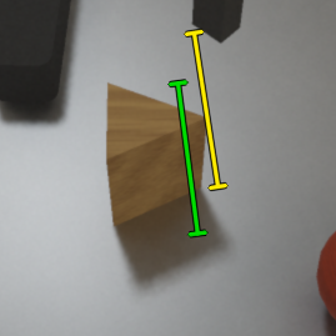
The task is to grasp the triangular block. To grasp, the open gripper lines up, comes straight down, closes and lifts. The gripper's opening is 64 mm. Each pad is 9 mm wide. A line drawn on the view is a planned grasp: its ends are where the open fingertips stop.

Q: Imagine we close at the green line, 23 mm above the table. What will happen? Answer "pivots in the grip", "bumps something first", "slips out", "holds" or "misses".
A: holds
